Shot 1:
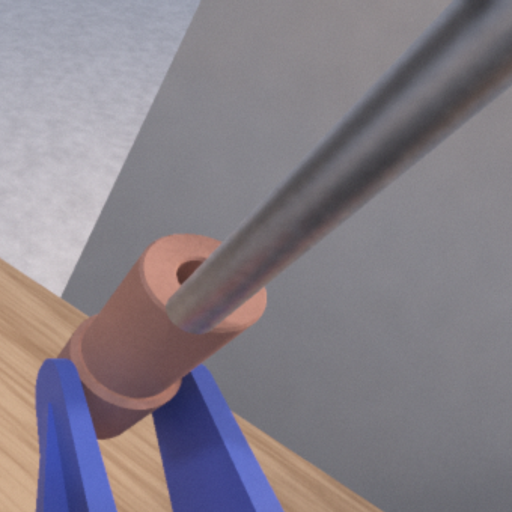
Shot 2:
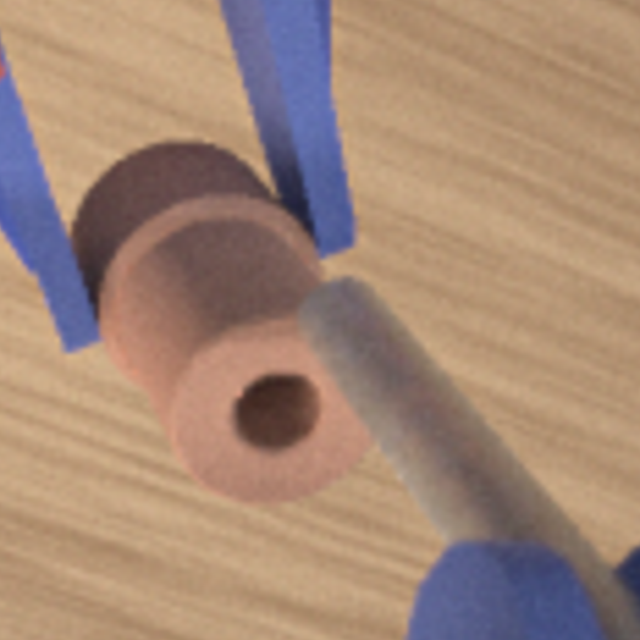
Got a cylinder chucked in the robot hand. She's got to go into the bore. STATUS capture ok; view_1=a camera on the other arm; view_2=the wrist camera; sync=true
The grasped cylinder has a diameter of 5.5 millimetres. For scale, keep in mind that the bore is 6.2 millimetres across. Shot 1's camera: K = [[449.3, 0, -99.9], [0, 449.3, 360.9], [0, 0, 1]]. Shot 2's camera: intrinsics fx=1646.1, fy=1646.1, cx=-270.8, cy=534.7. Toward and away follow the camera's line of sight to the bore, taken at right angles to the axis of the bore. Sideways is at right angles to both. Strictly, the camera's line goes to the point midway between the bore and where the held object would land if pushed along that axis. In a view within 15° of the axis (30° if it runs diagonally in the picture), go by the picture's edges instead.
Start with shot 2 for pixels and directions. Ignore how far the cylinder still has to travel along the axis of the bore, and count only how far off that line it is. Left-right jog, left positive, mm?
2 mm
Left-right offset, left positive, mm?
-2 mm
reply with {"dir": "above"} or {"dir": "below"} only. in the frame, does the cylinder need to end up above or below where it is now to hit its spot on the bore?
{"dir": "below"}
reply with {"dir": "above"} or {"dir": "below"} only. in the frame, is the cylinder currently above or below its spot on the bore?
{"dir": "above"}
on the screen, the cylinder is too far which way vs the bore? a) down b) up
b
